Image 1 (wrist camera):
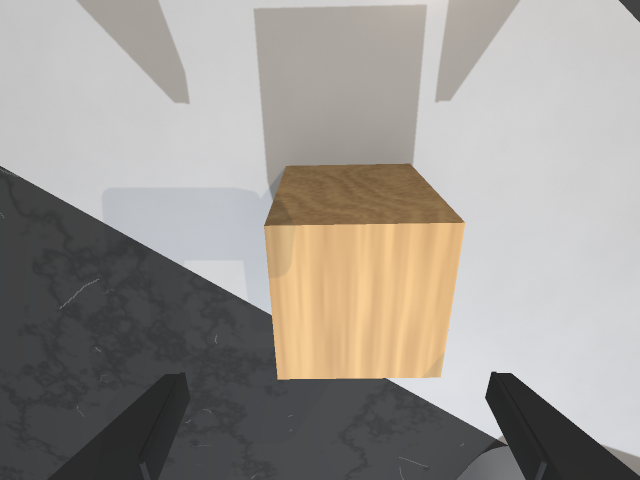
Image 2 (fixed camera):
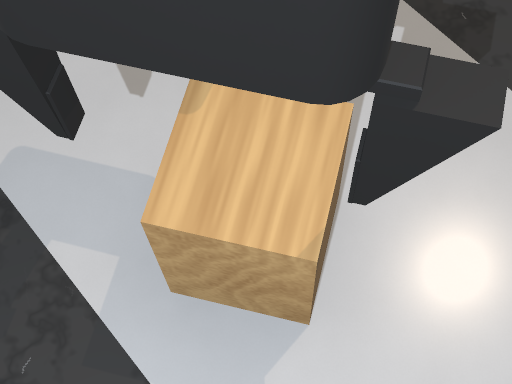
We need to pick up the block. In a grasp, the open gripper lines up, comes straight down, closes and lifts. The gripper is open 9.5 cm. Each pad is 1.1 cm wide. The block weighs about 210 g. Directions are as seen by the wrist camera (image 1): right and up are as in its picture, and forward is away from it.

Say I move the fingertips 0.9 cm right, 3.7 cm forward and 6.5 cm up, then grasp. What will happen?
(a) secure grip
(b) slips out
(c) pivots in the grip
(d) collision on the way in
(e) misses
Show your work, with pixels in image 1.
Open fingertips: [242, 195] and [468, 193]
Their height above the table: 4.2 cm
Way in: clear.
The fingers overlap it by 3.9 cm from their tips.
Width at the pads: 6.3 cm
Once gripped, the pads press on it head-on.
Weight: about 210 g
Center of mass: [352, 257], 3.2 cm horizontally from the middle of where it's gripped
The pads can hold that.
Answer: a

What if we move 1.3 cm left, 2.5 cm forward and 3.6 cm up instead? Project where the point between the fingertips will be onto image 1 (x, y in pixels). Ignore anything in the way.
[300, 265]

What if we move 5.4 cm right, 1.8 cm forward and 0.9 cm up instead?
[482, 340]

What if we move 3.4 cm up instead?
[337, 278]

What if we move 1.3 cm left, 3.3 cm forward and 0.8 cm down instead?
[302, 372]

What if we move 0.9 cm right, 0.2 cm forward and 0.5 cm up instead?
[363, 366]

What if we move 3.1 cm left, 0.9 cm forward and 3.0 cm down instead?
[244, 461]

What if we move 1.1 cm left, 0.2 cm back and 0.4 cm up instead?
[303, 372]

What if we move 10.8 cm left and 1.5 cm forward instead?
[35, 368]
